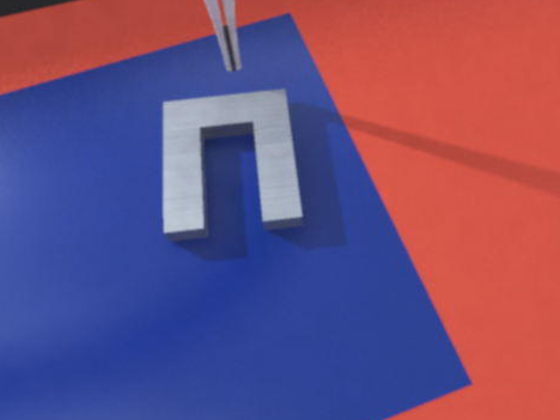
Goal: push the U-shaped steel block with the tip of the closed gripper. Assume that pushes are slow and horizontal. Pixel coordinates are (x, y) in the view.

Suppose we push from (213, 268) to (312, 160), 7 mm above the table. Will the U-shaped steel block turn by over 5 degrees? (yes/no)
yes
